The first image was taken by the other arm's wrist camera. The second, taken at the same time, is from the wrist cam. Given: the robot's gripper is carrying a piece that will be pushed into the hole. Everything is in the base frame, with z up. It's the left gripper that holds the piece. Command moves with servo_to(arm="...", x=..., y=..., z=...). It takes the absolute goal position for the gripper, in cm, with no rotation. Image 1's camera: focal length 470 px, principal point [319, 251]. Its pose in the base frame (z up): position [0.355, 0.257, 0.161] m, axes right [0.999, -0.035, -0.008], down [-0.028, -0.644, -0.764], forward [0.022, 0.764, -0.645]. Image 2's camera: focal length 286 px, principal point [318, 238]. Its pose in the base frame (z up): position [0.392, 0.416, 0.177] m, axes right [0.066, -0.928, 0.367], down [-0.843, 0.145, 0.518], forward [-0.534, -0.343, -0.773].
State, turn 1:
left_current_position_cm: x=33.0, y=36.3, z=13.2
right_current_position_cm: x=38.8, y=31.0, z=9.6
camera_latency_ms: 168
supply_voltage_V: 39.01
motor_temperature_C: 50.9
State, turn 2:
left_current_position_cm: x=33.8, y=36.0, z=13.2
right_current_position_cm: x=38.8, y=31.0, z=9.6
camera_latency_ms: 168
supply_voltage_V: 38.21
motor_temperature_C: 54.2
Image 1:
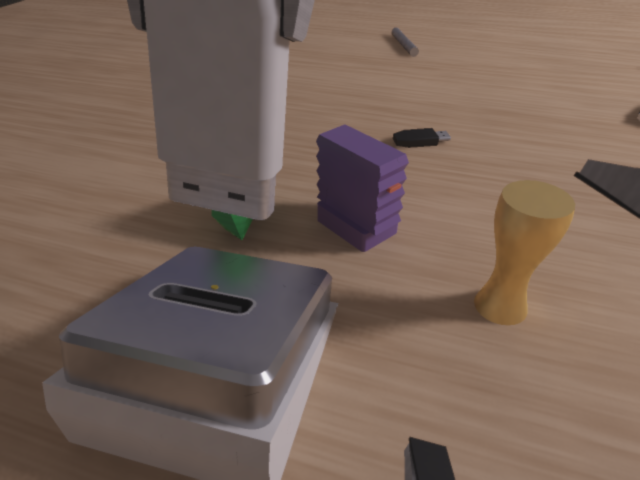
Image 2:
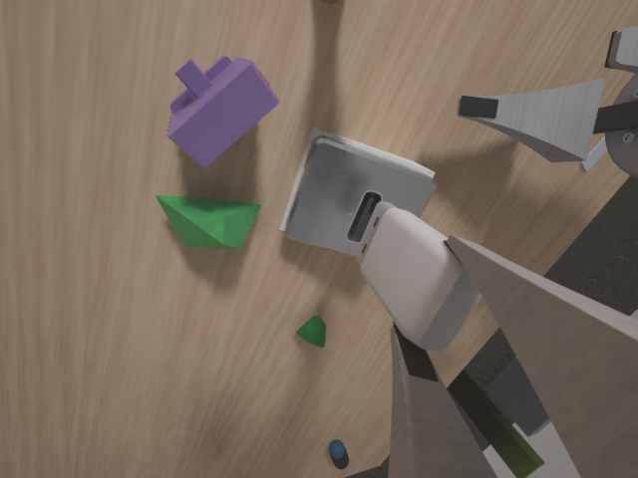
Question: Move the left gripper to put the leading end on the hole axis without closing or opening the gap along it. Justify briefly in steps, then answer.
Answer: Now at x=33.8, y=36.0, z=13.2
Move by x=-0.4, y=-0.1, z=0.1
x: 33.8 - 0.4 = 33.4
y: 36.0 - 0.1 = 35.9
z: 13.2 + 0.1 = 13.3
Final answer: servo_to(arm="left", x=33.4, y=35.9, z=13.3)
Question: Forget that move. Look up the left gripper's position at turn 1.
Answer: x=33.0, y=36.3, z=13.2
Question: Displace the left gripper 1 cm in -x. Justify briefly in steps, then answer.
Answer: Now at x=33.8, y=36.0, z=13.2
Move by x=-1.0, y=0.0, z=0.0
x: 33.8 - 1.0 = 32.8
y: 36.0 + 0.0 = 36.0
z: 13.2 + 0.0 = 13.2
Final answer: servo_to(arm="left", x=32.8, y=36.0, z=13.2)
